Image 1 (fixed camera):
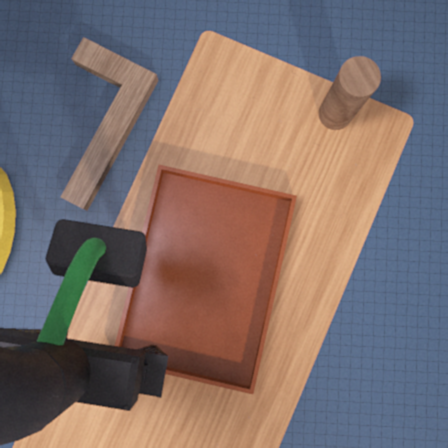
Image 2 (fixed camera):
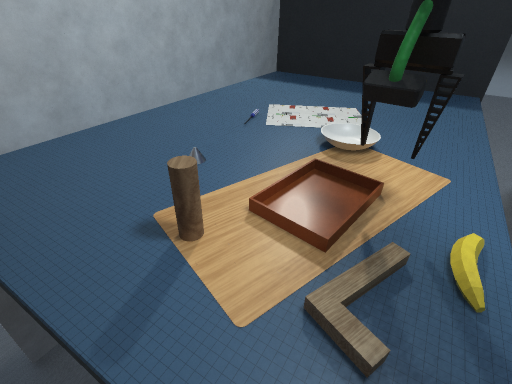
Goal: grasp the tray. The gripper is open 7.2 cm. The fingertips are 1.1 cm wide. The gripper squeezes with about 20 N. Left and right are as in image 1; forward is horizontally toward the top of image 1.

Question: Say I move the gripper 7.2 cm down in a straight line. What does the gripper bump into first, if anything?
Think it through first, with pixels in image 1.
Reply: Path of the gripper's tip: [108, 344] to [122, 336]
Height above the table: 9.2 cm to 2.0 cm
Nothing is in the way.
Answer: Nothing
